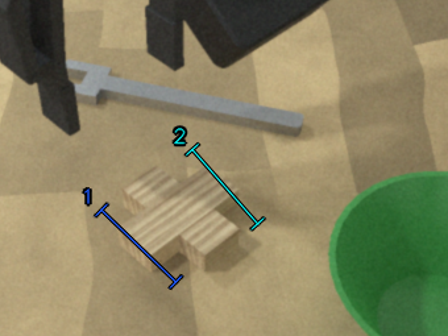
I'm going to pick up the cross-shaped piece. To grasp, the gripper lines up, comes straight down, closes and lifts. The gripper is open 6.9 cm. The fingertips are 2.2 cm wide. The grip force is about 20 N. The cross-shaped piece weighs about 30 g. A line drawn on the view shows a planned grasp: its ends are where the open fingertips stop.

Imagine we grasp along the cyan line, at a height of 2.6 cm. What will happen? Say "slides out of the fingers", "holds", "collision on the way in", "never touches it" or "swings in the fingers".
never touches it
